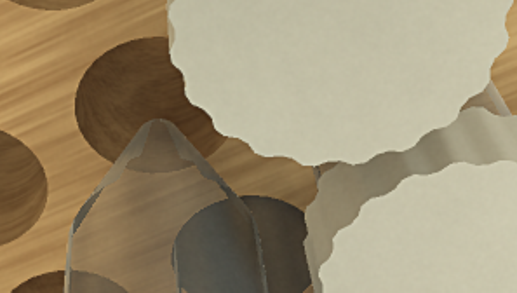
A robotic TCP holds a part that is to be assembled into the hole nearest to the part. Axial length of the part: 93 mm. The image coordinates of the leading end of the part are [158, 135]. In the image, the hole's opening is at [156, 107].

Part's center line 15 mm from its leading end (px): [161, 205]
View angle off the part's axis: 38°
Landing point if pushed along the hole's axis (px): [157, 108]

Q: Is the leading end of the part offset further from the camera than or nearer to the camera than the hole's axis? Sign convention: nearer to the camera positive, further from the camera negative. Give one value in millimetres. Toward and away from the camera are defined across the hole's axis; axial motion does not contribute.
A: -0.3
